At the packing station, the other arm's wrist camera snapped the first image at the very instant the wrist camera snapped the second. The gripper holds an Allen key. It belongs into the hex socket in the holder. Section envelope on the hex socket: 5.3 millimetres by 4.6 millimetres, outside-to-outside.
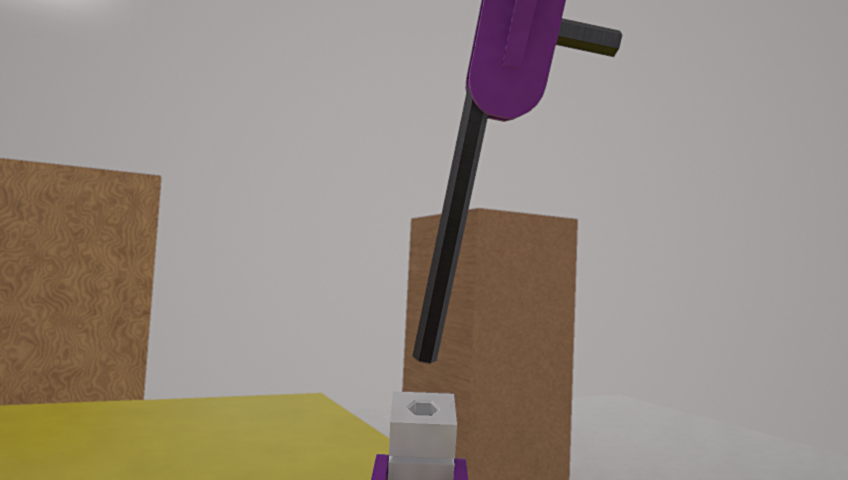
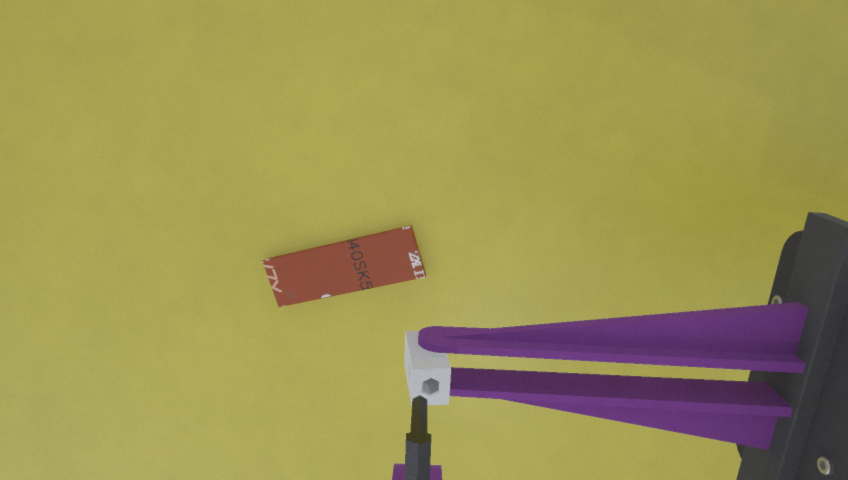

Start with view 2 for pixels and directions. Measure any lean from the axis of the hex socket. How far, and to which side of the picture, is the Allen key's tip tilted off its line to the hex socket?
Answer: 5° to the right

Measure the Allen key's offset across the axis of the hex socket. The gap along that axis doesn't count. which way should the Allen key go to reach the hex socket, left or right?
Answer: right

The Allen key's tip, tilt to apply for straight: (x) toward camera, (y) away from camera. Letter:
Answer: x

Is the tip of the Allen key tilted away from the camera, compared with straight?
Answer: Yes
